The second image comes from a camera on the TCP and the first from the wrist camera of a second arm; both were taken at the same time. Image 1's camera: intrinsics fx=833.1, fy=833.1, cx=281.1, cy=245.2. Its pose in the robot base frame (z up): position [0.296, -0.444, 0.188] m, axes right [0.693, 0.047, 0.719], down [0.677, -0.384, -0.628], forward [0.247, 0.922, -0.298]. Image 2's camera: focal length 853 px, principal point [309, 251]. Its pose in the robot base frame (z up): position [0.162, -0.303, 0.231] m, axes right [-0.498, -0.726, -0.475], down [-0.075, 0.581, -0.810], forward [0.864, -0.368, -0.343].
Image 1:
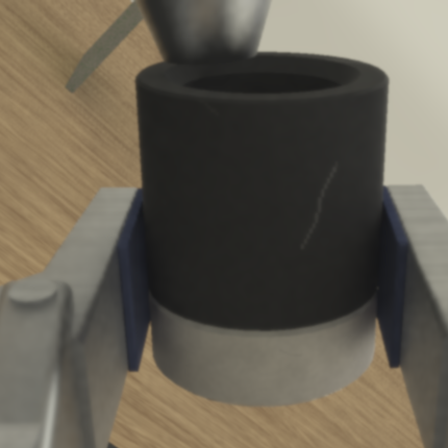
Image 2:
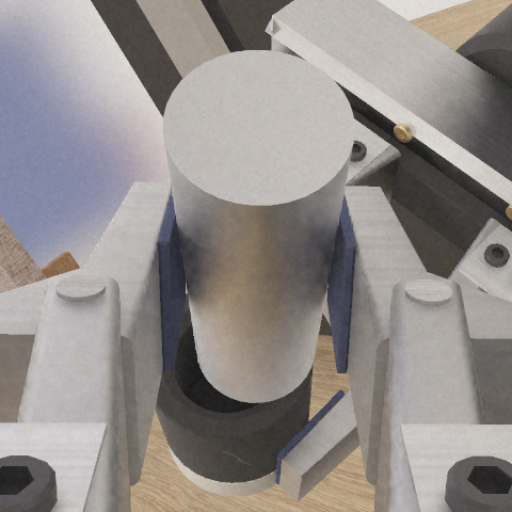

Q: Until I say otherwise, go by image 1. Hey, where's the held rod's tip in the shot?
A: [210, 56]

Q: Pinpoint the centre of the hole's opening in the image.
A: [262, 72]

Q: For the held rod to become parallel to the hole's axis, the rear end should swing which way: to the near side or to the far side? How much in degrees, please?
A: Near side, 1°

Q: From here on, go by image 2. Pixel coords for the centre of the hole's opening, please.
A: [228, 355]

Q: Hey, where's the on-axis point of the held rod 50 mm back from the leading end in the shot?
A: [257, 236]

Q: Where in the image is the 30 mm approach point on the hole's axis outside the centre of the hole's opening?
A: [217, 277]

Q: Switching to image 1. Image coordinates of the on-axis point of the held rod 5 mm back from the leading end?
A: [206, 14]

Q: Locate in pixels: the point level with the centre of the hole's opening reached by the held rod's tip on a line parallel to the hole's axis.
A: [210, 73]

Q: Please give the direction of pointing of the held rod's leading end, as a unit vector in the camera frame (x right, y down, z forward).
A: [0.05, 0.92, 0.38]

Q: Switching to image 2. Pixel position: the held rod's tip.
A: [255, 370]

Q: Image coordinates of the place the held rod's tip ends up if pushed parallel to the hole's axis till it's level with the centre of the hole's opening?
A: [256, 375]

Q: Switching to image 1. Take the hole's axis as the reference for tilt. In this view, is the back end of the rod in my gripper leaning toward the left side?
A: Yes

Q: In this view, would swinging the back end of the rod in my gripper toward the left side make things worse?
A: Yes

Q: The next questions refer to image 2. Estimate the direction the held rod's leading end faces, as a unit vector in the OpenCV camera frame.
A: [-0.06, 0.47, 0.88]

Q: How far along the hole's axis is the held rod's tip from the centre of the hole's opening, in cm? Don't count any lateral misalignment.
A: 0.2 cm

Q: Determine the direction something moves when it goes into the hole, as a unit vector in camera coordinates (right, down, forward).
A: [-0.03, 0.51, 0.86]

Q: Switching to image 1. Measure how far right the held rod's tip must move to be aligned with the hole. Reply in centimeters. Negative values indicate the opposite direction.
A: 0.6

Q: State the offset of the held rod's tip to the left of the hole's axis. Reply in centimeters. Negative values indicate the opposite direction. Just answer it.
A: 0.6

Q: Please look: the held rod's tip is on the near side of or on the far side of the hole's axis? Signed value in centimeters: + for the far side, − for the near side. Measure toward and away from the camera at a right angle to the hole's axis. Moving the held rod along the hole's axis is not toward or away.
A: -0.1

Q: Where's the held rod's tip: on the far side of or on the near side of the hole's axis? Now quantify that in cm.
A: Near side, 0.1 cm
